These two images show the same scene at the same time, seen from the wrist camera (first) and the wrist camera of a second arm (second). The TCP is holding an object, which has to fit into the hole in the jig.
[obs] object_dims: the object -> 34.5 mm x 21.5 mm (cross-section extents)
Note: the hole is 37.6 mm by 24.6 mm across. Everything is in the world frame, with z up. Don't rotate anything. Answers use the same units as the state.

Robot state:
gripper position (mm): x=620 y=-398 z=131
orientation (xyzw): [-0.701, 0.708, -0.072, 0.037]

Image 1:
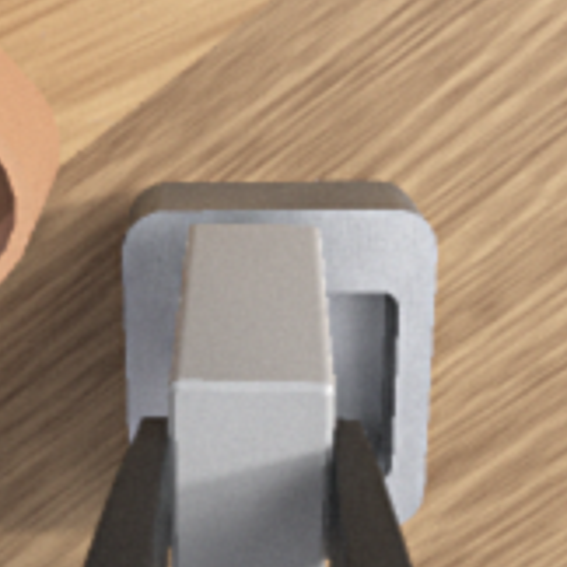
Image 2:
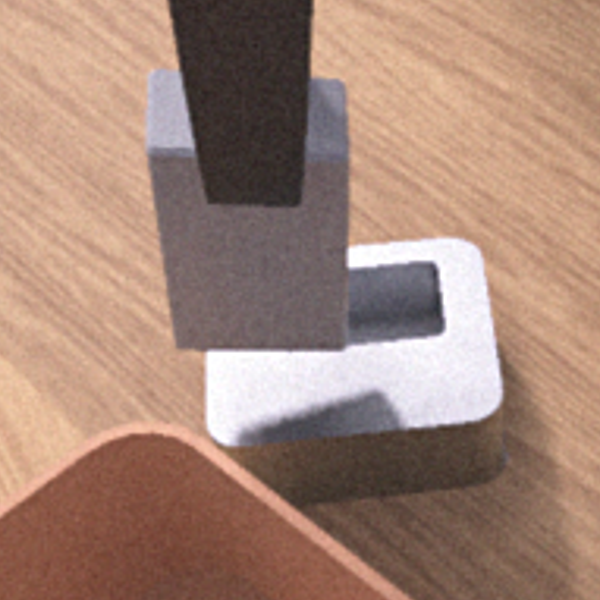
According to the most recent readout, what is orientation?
[-0.701, 0.708, -0.072, 0.037]
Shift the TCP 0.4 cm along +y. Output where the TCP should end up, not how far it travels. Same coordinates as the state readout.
x=620 y=-394 z=131
